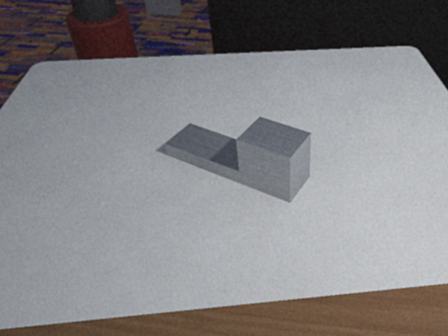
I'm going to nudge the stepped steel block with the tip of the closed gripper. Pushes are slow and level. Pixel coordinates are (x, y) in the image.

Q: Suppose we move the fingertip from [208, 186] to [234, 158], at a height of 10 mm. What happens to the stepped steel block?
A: It slides, and turns clockwise by about 20° (seen from above).
